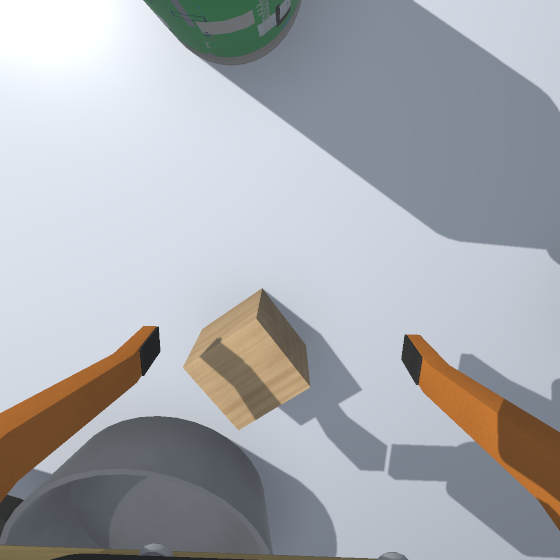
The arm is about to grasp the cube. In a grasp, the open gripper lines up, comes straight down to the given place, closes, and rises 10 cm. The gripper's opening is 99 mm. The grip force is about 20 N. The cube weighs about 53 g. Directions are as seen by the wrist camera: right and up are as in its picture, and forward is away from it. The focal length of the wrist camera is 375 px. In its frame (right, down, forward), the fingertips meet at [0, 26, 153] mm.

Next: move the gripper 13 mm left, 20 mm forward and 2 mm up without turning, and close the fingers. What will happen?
The fingers miss it, and close on air.
